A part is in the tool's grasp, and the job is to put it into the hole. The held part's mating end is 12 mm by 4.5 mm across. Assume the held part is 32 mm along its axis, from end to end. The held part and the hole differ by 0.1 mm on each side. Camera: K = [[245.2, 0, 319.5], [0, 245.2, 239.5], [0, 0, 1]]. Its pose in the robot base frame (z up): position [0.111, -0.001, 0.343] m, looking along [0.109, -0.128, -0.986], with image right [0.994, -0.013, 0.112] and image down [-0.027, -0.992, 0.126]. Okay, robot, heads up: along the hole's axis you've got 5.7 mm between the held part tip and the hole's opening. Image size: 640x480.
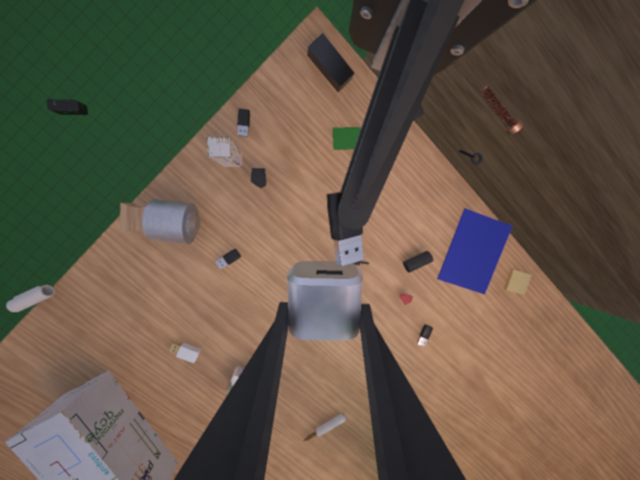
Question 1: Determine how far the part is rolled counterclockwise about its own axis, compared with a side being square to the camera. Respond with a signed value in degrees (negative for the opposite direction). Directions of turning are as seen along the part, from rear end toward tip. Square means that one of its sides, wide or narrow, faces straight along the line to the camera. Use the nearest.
32

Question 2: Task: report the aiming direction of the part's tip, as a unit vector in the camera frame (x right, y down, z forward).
[0.14, 0.96, 0.24]

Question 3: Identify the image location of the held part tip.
(350, 262)

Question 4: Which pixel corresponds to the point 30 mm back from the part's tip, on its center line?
(342, 195)

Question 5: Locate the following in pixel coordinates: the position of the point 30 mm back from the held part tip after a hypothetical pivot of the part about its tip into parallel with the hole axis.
(353, 195)

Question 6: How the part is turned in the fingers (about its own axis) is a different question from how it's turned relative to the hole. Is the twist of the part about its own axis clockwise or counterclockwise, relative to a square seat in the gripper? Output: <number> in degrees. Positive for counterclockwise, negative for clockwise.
30

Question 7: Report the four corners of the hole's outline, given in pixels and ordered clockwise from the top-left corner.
(316, 270), (342, 270), (343, 275), (315, 274)

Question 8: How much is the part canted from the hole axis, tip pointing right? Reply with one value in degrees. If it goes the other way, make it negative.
9

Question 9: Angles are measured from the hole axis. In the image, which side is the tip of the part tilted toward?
Right

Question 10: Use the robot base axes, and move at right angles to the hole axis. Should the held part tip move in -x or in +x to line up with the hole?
-x

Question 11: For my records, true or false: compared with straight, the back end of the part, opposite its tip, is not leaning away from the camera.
False

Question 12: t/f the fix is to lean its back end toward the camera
true

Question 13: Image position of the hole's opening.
(329, 272)

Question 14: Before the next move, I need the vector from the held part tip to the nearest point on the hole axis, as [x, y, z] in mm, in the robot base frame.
[-9.1, 0.3, -1.7]

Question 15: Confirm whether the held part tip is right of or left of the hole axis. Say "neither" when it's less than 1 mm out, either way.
right

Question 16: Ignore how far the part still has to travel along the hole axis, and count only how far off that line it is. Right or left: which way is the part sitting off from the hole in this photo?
right

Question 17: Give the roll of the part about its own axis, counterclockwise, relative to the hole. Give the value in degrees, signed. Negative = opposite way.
29

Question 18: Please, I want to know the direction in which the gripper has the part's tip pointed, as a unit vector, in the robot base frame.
[0.13, -0.99, -0.10]

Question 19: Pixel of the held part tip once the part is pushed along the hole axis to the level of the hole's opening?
(349, 273)
